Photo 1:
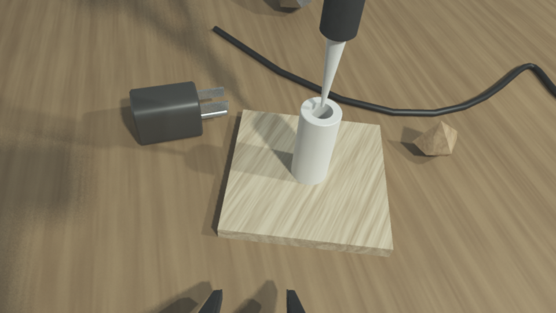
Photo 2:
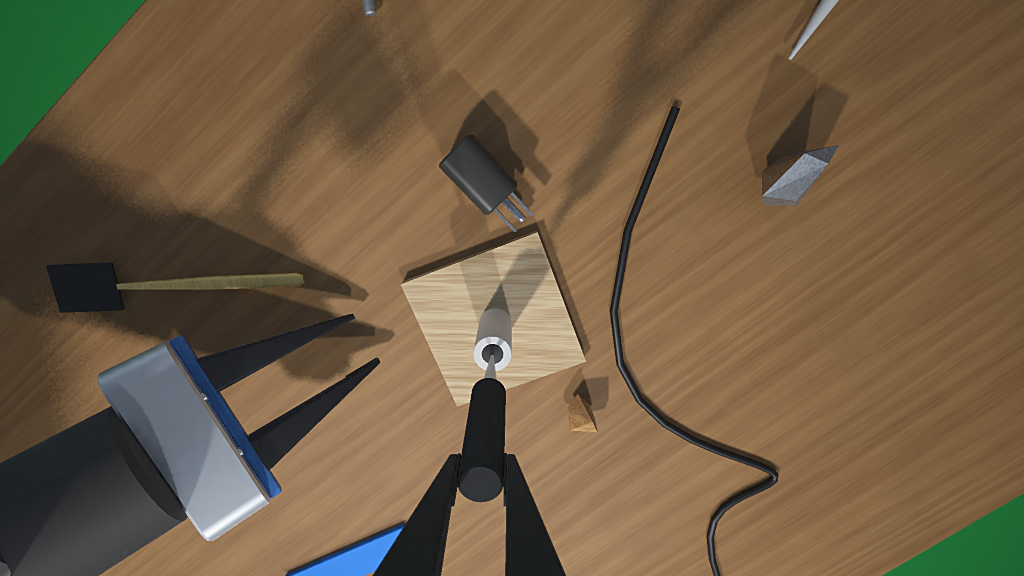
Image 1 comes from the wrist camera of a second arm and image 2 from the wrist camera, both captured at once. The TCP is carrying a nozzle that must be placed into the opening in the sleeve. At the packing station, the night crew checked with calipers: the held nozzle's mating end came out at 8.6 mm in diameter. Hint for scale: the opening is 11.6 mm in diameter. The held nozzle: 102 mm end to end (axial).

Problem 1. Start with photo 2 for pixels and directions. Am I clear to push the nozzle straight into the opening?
Yes. It's lined up and straight, so push it straight in.
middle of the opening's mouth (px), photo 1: (321, 110)
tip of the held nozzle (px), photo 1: (322, 105)
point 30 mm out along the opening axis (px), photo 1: (332, 58)
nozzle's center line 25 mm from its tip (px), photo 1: (331, 62)
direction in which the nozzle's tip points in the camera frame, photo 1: [-0.07, 0.65, 0.76]
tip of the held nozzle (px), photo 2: (492, 356)
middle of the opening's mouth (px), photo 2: (492, 354)
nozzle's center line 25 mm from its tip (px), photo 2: (490, 377)
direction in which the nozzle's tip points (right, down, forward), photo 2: [0.00, -0.27, 0.96]
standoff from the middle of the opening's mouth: 3.0 mm
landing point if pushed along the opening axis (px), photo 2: (492, 354)
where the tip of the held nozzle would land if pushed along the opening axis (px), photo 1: (321, 110)
